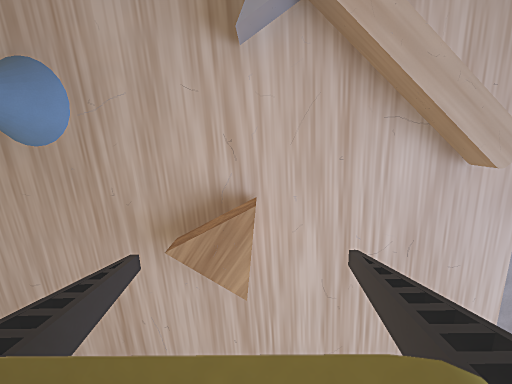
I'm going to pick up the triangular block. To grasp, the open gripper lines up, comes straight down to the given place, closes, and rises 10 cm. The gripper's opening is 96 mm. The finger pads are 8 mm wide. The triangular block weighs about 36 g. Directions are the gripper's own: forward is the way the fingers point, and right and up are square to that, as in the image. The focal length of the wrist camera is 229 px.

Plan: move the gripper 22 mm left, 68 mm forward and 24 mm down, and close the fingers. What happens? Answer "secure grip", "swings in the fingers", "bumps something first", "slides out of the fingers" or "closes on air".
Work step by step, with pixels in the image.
Open fingertips: (162, 245) and (285, 242)
Their height above the table: 13 mm
Way in: clear.
The fingers overlap it by 12 mm from their tips.
Width at the pads: 64 mm
Once gripped, the pads press on it head-on.
Weight: about 36 g
Center of mass: (224, 246), 13 mm horizontally from the middle of where it's gripped
The pads can hold that.
Answer: secure grip
